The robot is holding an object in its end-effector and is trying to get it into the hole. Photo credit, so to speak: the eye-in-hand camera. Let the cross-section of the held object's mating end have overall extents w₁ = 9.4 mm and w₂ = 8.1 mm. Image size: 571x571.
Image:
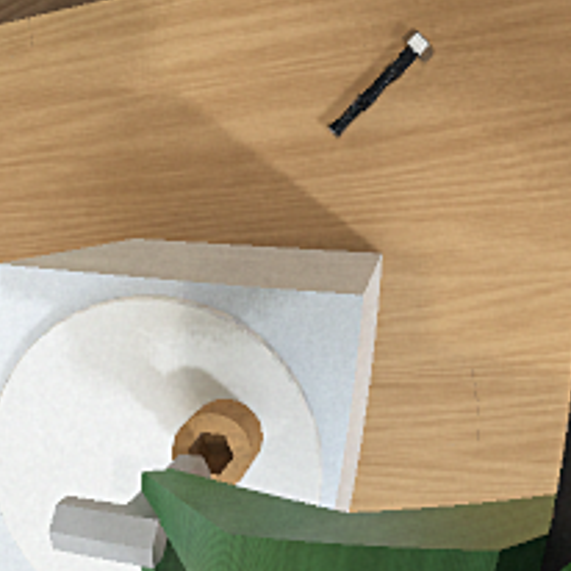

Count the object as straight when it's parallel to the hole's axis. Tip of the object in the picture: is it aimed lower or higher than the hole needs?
lower
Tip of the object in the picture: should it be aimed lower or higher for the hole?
higher
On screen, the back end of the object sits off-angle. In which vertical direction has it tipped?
Up
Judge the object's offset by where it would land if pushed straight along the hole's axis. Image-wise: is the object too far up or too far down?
Too far down
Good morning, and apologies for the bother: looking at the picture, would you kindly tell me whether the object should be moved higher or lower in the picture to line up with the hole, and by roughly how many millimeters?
Higher, by 2 mm
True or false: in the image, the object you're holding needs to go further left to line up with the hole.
False
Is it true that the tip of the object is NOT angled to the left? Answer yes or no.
no
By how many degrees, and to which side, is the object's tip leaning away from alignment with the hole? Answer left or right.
2 degrees, left
